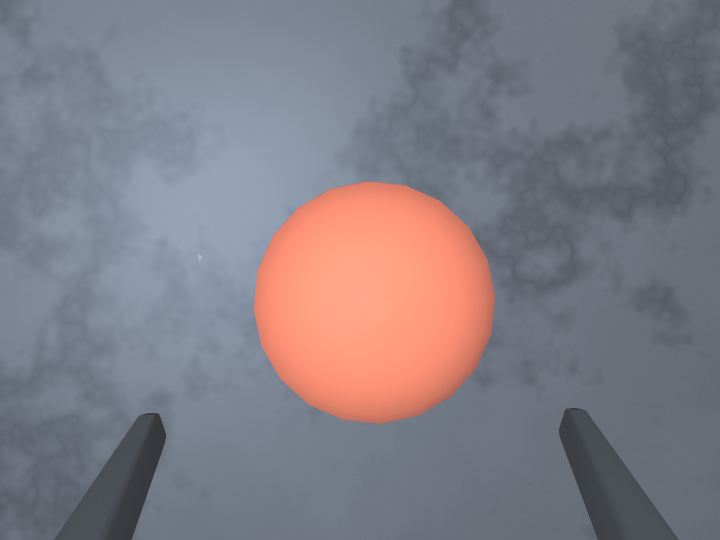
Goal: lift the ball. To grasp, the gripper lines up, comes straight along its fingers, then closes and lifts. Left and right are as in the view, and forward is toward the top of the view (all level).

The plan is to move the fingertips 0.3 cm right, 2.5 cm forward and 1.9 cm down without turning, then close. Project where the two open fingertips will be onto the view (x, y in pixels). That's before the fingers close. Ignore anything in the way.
[195, 321] and [545, 317]

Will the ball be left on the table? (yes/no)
no

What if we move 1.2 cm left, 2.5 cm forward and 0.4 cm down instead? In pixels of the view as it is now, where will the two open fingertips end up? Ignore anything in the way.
[126, 327] and [513, 323]

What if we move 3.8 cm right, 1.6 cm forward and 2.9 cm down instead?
[316, 347] and [646, 343]
